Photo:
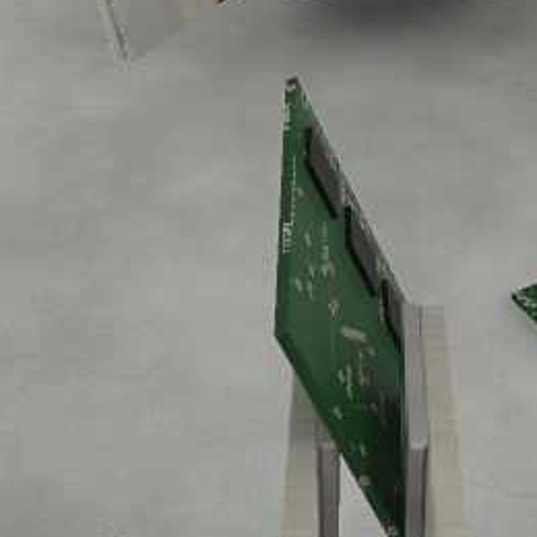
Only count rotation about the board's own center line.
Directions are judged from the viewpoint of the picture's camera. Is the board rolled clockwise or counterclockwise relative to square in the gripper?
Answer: counterclockwise
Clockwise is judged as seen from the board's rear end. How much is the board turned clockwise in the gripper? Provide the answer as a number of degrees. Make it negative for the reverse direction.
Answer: -22
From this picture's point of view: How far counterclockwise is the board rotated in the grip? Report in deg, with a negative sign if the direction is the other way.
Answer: +22
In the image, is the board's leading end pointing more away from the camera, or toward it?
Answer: away
